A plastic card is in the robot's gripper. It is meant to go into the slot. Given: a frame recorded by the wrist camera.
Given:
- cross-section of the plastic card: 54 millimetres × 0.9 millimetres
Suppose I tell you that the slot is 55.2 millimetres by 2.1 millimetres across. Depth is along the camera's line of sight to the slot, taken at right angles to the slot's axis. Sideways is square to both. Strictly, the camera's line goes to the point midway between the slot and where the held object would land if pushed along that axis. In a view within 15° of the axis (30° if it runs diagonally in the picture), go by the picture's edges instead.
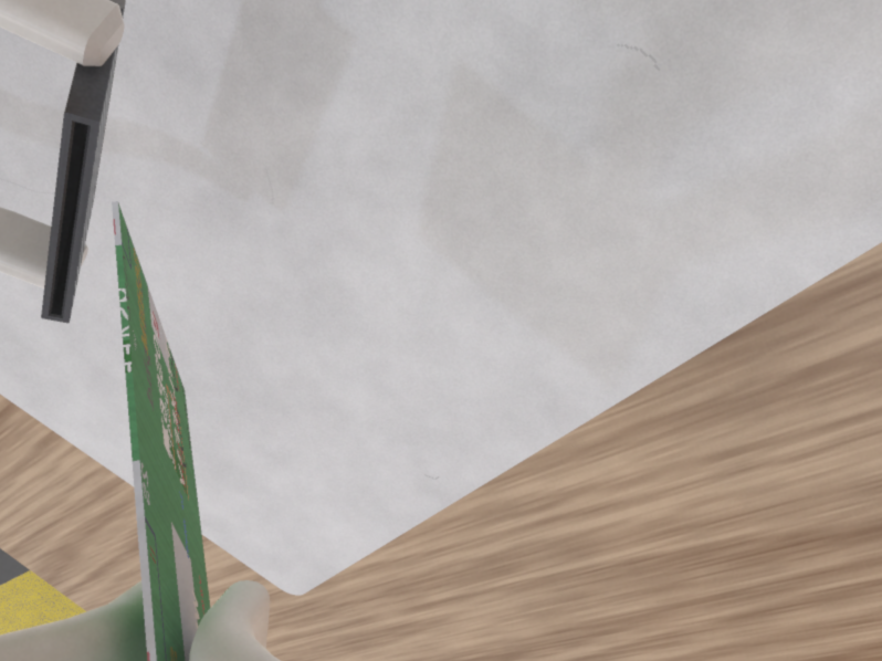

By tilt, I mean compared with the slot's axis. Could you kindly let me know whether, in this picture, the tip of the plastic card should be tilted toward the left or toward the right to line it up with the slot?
The tip should be tilted toward the right.

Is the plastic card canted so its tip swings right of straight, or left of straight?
Left

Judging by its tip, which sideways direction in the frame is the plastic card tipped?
Left

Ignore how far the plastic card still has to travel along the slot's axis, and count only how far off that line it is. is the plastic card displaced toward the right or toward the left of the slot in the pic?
toward the right

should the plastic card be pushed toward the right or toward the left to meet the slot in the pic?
toward the left

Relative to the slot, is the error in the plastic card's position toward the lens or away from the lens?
Toward the lens

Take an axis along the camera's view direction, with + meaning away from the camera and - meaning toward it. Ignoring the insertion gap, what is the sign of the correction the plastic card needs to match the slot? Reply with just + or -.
+

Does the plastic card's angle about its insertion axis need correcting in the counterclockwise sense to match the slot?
No.

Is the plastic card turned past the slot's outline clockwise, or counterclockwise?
counterclockwise

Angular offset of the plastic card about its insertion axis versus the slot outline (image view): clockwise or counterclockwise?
counterclockwise
